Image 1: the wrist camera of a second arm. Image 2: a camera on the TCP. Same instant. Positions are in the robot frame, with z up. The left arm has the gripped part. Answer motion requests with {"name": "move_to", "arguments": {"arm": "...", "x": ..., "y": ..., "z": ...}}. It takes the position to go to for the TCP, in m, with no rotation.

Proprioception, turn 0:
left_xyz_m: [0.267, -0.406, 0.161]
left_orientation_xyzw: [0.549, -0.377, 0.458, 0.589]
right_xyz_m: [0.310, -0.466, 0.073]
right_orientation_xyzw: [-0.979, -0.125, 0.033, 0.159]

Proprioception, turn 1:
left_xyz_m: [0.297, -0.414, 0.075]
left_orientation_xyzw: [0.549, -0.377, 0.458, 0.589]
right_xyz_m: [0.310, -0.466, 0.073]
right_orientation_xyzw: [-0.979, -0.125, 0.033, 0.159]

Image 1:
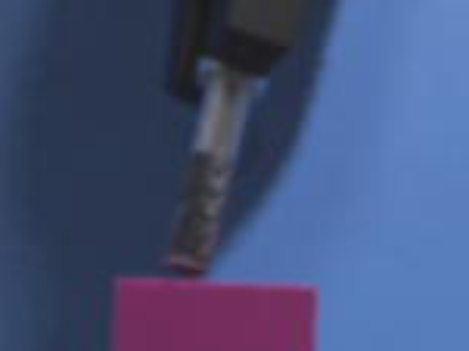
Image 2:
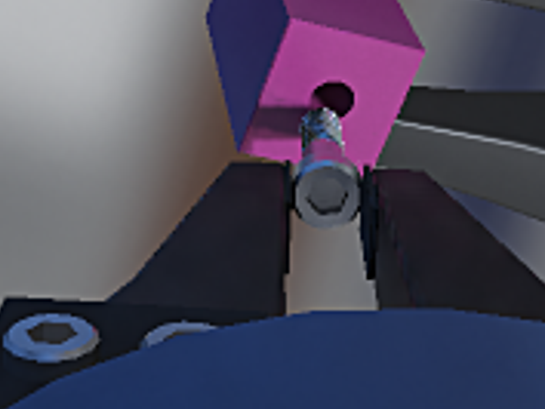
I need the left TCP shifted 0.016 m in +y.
{"name": "move_to", "arguments": {"arm": "left", "x": 0.297, "y": -0.398, "z": 0.075}}
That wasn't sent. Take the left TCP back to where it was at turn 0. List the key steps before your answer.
Now at [0.297, -0.414, 0.075]
Move by [-0.030, 0.008, 0.086]
x: 0.297 - 0.030 = 0.267
y: -0.414 + 0.008 = -0.406
z: 0.075 + 0.086 = 0.161
Final answer: {"name": "move_to", "arguments": {"arm": "left", "x": 0.267, "y": -0.406, "z": 0.161}}
